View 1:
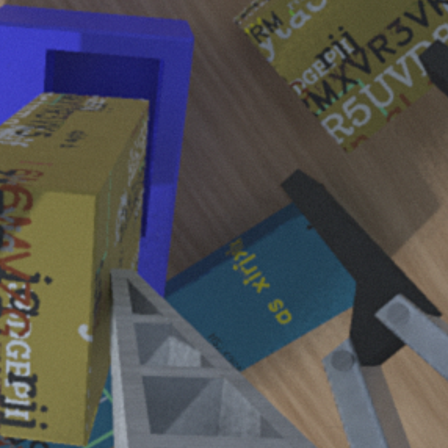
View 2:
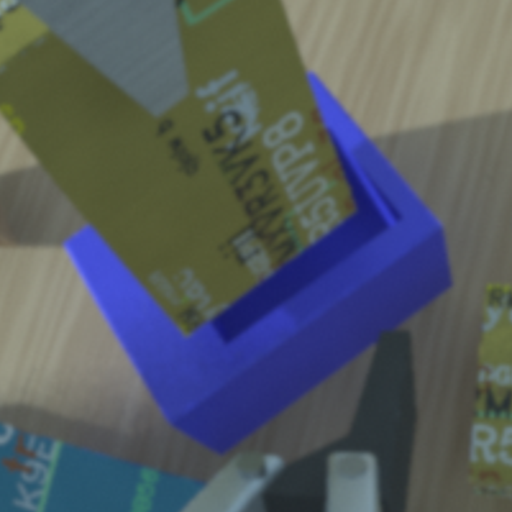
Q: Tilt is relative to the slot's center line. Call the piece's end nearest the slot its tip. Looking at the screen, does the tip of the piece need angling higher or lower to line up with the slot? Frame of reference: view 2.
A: Higher
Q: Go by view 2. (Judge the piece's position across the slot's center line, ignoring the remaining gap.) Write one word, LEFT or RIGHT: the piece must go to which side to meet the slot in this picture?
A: RIGHT
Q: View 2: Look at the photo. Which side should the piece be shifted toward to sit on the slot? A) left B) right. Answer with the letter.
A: B
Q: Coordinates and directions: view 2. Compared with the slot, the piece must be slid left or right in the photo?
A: Right
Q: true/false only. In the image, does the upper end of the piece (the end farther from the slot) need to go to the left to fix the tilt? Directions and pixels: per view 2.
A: false
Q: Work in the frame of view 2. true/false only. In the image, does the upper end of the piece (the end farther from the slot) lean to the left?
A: true
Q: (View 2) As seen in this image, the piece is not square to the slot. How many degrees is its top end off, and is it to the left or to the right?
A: 2.3 degrees, to the left
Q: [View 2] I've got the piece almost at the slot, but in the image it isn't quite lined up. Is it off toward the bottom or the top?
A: bottom
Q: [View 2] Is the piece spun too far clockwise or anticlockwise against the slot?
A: anticlockwise
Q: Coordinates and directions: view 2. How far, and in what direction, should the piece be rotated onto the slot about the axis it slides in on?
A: 2.2 degrees clockwise
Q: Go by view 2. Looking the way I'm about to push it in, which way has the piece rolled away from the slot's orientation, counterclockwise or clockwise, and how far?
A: Counterclockwise, 2.2°.
